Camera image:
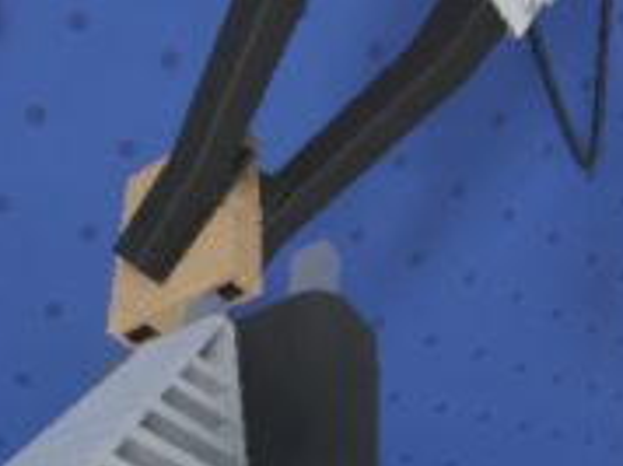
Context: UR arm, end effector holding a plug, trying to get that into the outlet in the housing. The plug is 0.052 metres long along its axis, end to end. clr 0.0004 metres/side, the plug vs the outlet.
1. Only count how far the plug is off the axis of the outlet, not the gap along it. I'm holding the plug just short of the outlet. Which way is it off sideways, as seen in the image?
Right.
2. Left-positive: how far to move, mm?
14 mm
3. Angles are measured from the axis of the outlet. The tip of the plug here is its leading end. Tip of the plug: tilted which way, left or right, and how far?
7° to the right
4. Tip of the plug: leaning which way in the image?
Right
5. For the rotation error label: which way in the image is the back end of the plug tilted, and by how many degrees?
Left, 7°
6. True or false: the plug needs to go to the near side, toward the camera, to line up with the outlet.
False
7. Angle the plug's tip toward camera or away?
toward
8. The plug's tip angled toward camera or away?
away
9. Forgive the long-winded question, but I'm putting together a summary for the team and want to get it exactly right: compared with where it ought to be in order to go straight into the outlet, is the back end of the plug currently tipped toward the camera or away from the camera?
Toward
